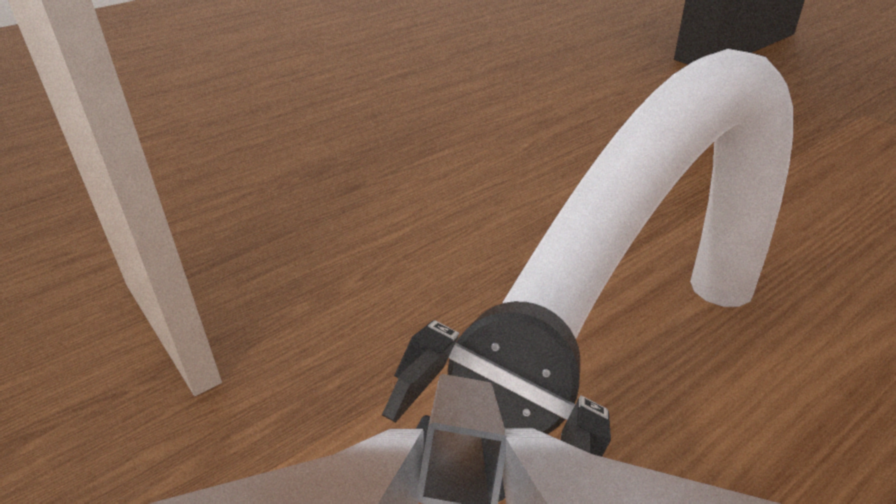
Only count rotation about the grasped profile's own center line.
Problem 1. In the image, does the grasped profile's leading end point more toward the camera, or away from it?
Away

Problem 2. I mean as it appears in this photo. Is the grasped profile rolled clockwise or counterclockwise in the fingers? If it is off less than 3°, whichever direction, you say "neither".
Clockwise

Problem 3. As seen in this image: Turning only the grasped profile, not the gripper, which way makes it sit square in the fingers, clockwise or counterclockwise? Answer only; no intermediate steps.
Counterclockwise

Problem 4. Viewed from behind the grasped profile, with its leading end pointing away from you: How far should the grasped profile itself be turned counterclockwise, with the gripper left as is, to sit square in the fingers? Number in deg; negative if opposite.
+10

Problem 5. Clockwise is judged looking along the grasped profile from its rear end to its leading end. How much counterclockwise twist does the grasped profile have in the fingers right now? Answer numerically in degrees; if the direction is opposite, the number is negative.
-10
